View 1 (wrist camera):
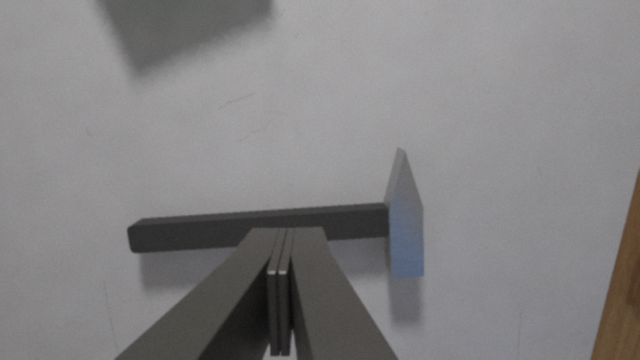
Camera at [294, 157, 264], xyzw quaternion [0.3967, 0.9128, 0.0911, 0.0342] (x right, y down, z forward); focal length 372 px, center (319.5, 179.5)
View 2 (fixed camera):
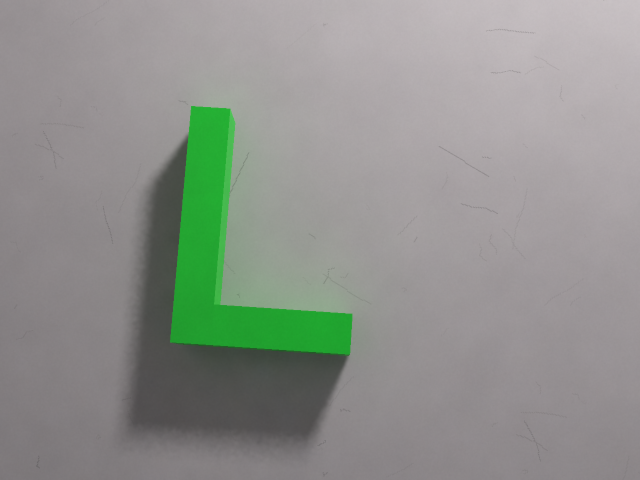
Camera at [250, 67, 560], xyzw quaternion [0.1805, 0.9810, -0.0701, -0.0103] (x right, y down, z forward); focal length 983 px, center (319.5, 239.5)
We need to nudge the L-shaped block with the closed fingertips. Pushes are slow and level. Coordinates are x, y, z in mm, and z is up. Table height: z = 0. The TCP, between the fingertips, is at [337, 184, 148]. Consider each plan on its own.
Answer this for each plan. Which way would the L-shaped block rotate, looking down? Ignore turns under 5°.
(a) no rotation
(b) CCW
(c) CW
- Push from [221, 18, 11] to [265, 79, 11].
c
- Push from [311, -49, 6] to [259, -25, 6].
c
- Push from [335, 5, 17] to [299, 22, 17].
b
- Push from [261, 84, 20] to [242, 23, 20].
b
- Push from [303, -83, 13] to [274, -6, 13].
c
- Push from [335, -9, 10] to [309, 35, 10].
b
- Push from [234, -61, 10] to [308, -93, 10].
b
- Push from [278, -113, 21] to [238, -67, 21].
c
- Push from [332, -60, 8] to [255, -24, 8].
c
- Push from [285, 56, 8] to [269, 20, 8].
b
